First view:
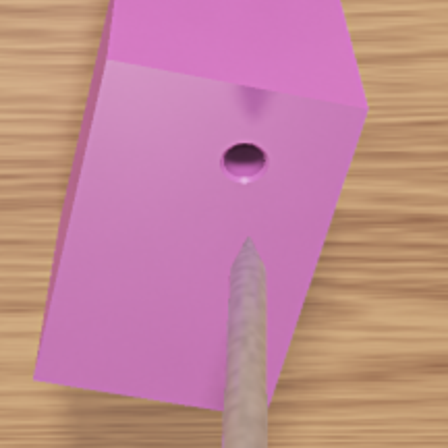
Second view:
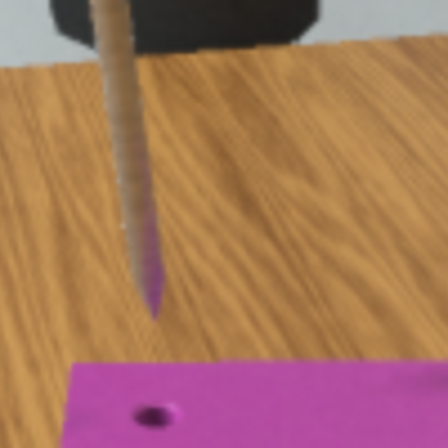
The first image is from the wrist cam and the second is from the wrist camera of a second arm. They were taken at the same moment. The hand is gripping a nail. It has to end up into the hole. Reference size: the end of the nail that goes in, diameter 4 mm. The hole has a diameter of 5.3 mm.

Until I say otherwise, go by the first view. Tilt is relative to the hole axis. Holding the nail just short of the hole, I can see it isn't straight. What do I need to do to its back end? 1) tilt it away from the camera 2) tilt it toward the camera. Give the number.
1
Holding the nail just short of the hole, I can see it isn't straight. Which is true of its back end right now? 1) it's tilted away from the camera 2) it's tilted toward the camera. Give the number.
2
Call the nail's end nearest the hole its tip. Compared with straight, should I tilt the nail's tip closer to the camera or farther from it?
Closer to the camera.
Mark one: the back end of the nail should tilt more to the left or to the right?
right
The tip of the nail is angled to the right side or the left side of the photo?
It is angled to the right side.
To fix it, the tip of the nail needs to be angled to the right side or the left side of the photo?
It needs to be angled to the left side.
